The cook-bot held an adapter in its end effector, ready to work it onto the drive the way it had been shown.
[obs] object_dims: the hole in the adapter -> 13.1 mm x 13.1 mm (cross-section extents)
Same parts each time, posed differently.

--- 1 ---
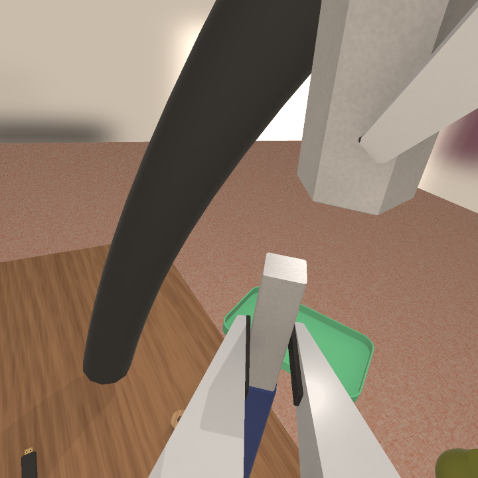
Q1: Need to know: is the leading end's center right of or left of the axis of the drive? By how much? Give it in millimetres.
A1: Right, 10.8 mm
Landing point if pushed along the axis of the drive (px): (322,275)

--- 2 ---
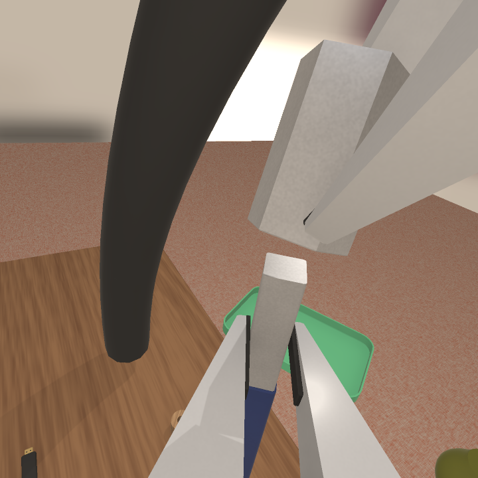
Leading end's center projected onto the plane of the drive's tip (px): (285,275)
